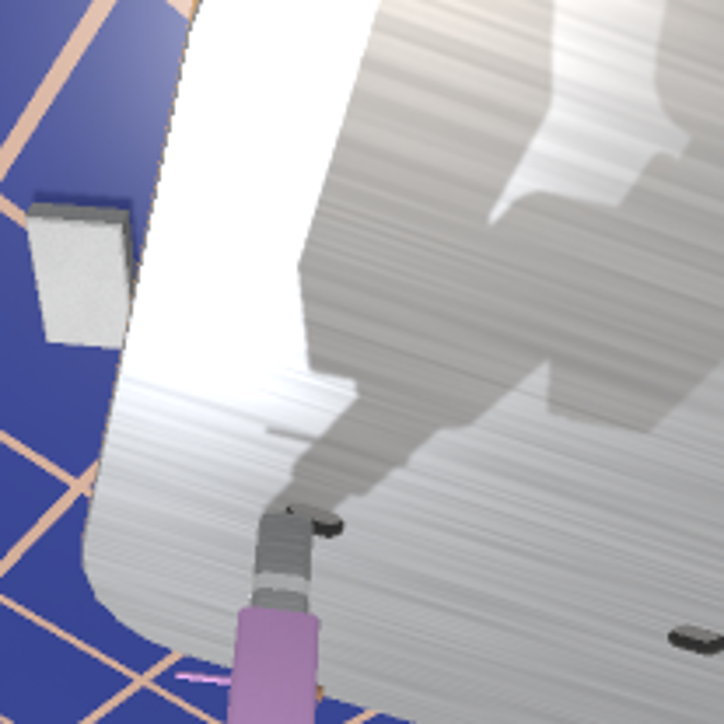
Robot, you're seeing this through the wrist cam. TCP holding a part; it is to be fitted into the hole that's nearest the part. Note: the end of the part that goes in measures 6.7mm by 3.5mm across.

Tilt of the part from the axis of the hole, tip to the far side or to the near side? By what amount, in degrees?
Far side, 2 degrees
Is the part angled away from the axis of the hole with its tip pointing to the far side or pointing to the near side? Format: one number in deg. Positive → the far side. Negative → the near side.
+2
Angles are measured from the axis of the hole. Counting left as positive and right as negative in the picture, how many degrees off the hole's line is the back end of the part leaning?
-5°
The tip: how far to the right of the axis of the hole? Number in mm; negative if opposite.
-3
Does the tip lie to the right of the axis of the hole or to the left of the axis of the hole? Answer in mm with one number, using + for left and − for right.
+3
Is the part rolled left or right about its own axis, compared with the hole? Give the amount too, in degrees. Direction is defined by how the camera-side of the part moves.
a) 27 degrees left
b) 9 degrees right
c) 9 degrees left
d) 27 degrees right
c
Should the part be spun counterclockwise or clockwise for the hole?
Clockwise
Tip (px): (286, 523)
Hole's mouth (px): (314, 520)
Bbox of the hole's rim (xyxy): [285, 505, 342, 536]
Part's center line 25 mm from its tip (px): (273, 682)
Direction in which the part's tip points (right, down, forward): [0.07, -0.75, 0.66]
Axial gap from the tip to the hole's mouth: 0 mm
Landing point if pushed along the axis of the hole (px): (286, 520)
